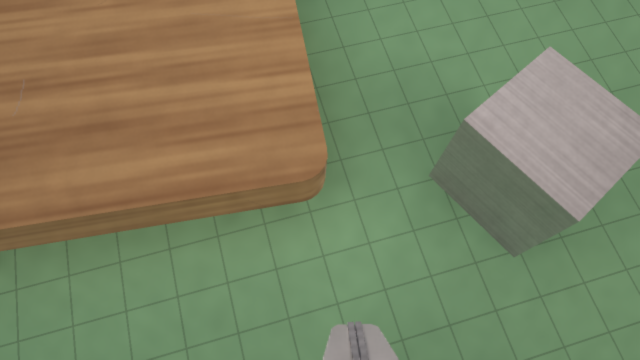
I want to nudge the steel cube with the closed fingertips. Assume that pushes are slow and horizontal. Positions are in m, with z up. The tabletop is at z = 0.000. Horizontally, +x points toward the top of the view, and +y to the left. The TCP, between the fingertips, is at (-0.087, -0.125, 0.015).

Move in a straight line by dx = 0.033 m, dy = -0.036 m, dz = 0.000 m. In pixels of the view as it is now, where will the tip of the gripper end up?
(504, 186)

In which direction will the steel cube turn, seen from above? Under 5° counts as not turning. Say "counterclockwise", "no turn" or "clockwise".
no turn
